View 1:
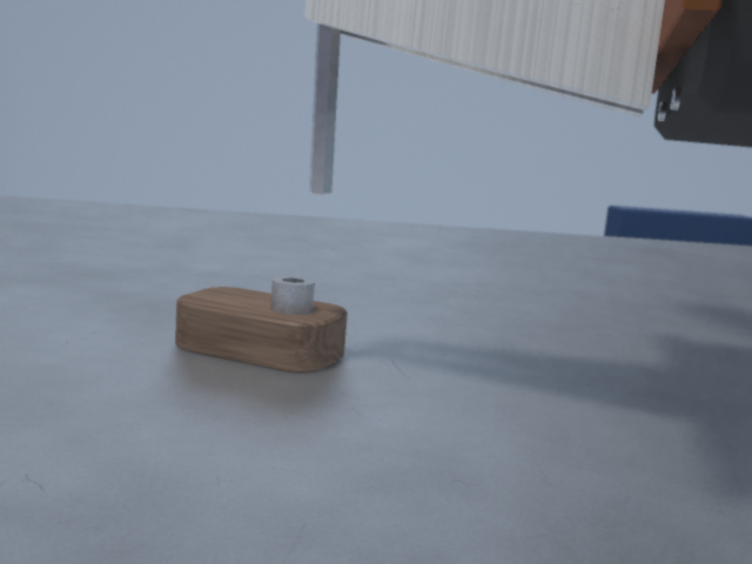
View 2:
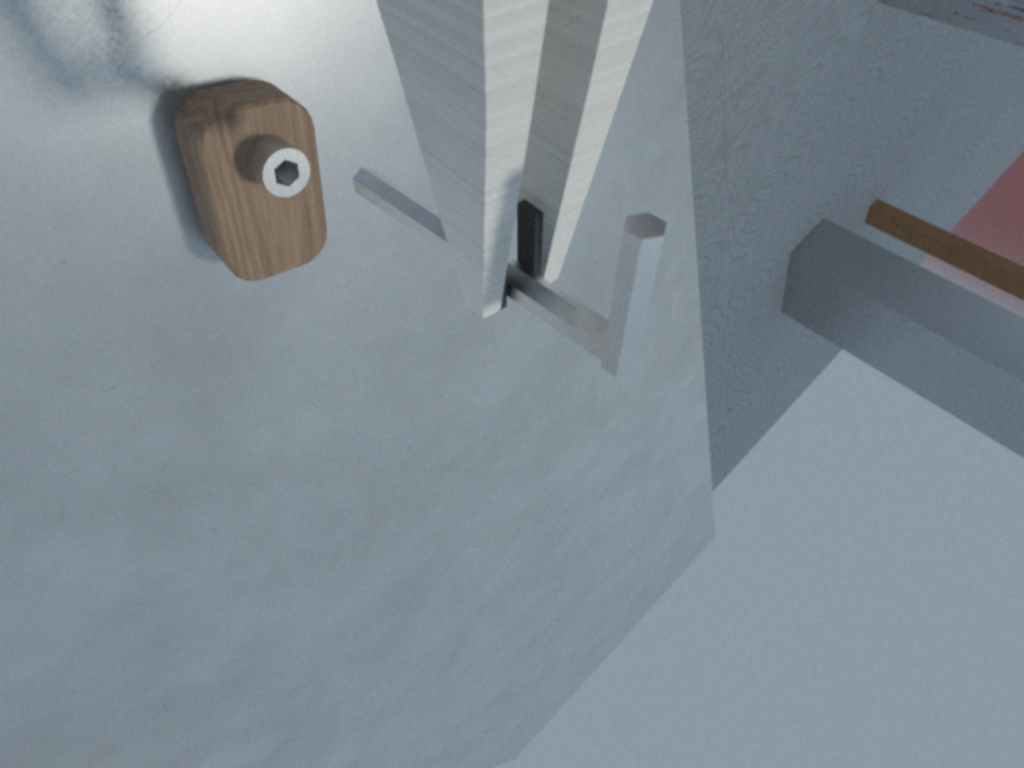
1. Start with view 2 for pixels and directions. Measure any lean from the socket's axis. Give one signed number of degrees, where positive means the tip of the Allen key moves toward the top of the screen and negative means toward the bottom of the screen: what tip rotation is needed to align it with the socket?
2.8

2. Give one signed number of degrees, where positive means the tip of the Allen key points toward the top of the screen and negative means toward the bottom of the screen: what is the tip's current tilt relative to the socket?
-2.8

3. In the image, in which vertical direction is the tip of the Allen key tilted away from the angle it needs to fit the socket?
Down

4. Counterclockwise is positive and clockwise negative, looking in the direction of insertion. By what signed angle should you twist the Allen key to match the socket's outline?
-6.9°

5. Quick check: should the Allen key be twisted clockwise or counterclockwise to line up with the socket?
clockwise

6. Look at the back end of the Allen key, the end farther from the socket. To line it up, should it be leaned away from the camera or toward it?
Toward it

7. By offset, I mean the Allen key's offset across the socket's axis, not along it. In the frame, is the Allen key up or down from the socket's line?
It's up from the line in the frame.

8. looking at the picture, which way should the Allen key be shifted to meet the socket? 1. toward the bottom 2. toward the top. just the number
1
